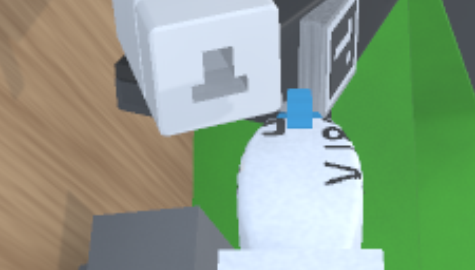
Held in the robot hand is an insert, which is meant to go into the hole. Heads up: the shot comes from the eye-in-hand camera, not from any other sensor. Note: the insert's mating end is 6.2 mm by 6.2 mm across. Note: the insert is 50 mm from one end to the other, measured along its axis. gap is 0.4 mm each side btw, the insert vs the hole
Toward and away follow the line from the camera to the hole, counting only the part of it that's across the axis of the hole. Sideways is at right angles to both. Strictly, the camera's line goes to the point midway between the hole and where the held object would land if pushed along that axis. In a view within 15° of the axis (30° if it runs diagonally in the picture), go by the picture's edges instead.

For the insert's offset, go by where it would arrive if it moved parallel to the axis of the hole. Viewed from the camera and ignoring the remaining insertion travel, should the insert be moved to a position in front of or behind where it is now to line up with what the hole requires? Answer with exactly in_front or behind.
in_front
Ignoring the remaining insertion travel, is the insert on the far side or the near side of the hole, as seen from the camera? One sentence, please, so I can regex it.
It is on the far side.
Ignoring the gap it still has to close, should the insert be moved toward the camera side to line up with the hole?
Yes
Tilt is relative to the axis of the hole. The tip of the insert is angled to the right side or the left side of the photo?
It is angled to the right side.
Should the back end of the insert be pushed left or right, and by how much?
Right, 18°
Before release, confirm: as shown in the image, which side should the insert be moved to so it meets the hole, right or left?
Left
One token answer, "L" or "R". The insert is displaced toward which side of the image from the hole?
R
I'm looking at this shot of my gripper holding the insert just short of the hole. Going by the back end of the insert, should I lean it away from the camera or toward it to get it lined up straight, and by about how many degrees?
Away from the camera, 9°
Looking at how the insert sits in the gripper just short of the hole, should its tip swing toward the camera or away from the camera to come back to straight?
Its tip should swing 9° toward the camera.
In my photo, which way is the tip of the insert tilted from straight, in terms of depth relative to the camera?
Away from the camera
